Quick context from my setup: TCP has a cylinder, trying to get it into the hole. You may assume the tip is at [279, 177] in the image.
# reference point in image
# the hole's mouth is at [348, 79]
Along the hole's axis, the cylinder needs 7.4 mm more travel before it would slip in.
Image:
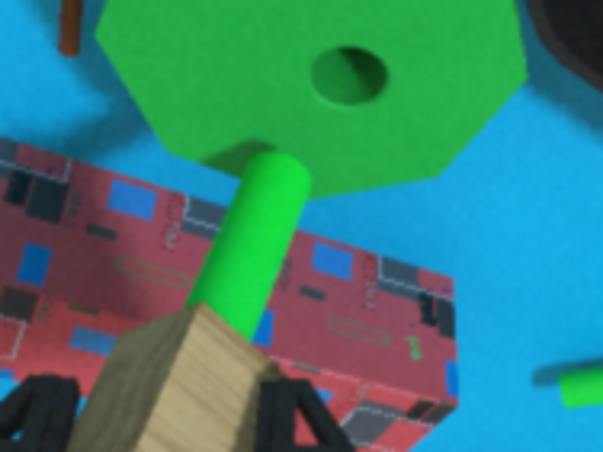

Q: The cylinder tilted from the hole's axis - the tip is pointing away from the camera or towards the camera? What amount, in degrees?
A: away, 2 degrees

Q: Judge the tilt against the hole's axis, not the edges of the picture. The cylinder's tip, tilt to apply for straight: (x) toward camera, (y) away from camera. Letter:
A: x

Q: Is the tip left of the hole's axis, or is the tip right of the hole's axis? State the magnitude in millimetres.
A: left, 10.3 mm

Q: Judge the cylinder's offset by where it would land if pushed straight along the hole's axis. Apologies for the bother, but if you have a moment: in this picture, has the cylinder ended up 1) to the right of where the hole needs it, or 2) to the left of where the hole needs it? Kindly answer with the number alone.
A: 2

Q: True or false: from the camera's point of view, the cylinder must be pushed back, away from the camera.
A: False

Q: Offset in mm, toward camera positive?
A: -16.2 mm

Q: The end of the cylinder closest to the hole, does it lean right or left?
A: It leans right.

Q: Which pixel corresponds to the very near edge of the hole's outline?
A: [351, 49]

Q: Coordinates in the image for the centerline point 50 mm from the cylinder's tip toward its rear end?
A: [176, 420]

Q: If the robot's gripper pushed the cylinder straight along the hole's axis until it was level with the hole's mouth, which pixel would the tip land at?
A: [282, 146]
